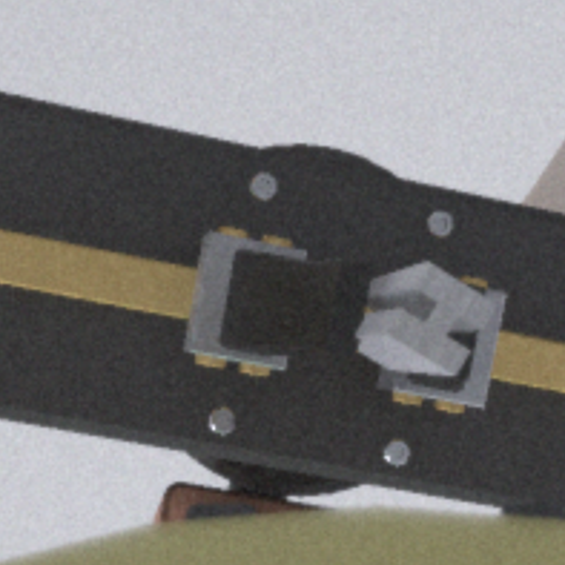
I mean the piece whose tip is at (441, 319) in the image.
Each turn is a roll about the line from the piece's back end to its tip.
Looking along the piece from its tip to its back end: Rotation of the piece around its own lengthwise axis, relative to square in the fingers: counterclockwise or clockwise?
Clockwise

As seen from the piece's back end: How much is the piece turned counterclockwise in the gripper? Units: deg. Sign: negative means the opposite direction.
20.0
